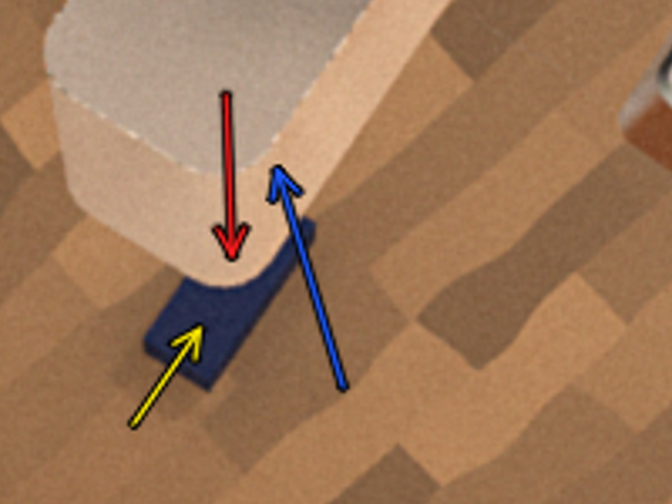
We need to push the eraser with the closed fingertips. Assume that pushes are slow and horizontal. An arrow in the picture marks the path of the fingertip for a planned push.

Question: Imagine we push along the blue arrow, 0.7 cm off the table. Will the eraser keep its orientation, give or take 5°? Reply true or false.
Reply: false
